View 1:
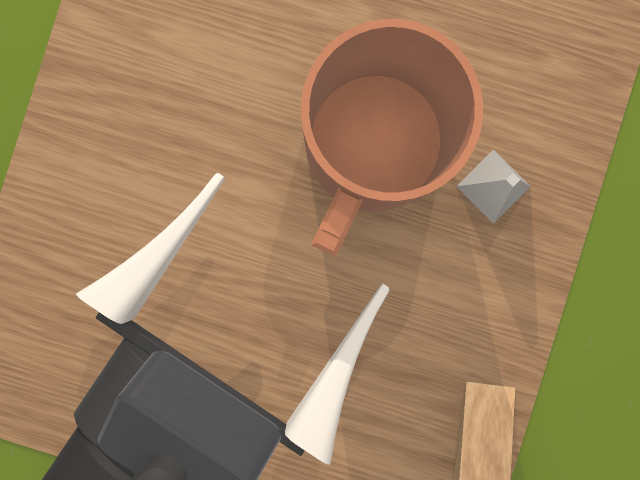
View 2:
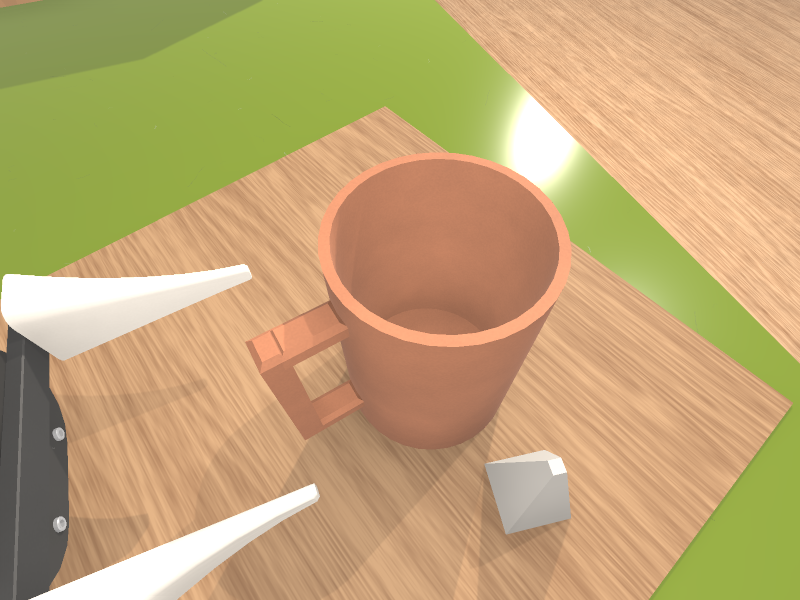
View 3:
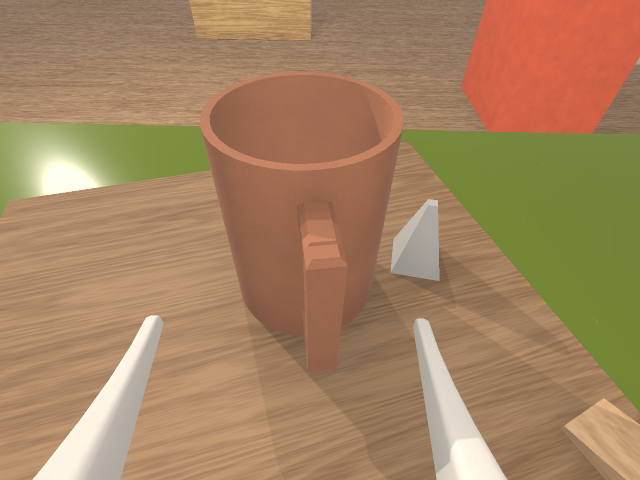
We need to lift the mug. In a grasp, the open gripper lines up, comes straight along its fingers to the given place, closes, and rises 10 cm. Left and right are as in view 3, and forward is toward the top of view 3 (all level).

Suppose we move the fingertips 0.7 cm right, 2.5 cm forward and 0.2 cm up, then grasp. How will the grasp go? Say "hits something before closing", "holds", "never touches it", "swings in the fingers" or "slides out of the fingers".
holds

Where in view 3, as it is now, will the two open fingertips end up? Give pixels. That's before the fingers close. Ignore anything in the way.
(196, 262) and (421, 265)

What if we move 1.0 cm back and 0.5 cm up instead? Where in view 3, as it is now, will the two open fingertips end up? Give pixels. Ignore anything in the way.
(148, 338) and (422, 341)

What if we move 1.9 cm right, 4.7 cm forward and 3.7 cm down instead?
(248, 278) and (420, 280)

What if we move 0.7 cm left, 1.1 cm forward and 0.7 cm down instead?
(157, 303) and (387, 305)

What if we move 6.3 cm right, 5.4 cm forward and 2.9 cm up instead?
(337, 166) and (559, 170)
